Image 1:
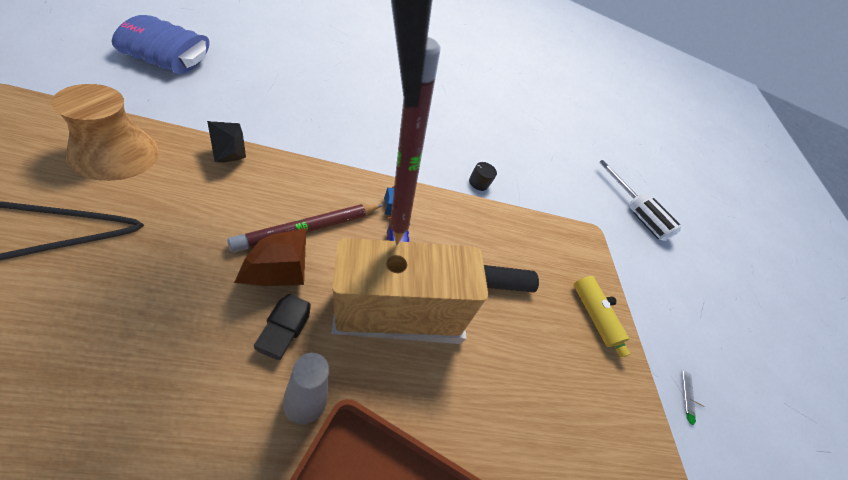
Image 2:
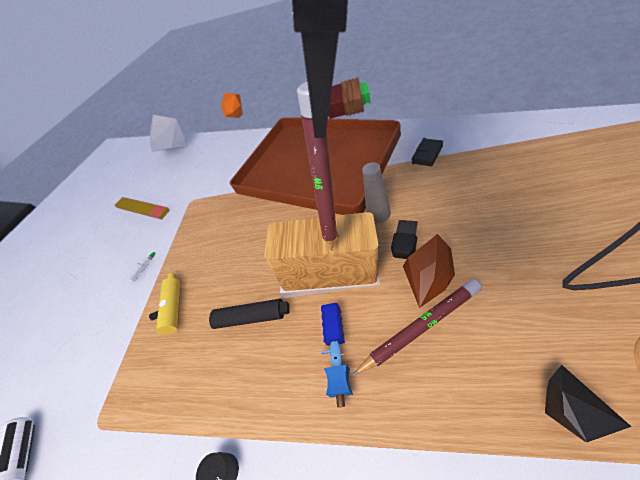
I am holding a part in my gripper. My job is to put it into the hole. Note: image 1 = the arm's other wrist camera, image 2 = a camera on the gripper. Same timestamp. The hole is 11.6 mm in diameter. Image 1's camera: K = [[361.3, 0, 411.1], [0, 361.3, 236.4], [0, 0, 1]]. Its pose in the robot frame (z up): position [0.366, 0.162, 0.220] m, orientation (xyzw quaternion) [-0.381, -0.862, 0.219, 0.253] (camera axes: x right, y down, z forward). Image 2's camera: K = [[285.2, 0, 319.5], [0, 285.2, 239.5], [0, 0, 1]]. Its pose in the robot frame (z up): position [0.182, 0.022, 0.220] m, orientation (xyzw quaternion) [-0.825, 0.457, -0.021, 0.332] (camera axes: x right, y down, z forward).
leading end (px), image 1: (396, 244)
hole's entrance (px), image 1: (396, 264)
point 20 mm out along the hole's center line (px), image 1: (401, 243)
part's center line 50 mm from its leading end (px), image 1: (405, 183)
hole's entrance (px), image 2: (330, 236)
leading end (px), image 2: (331, 250)
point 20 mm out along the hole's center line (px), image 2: (327, 218)
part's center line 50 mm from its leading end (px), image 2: (324, 200)
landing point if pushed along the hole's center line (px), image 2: (331, 250)
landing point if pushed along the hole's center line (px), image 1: (396, 244)
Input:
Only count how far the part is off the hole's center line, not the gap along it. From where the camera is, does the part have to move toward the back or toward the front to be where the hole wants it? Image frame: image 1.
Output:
front
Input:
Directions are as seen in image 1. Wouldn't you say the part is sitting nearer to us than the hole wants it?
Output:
No
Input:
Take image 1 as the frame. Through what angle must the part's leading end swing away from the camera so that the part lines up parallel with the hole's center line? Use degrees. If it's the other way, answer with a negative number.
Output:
-1
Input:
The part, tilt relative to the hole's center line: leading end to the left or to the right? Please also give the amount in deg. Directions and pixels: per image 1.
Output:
right, 2°
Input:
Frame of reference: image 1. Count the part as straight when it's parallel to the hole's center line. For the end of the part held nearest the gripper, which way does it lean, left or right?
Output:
left
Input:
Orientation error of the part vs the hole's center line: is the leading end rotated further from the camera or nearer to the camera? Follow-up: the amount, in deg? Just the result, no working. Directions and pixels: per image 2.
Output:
nearer, 1°
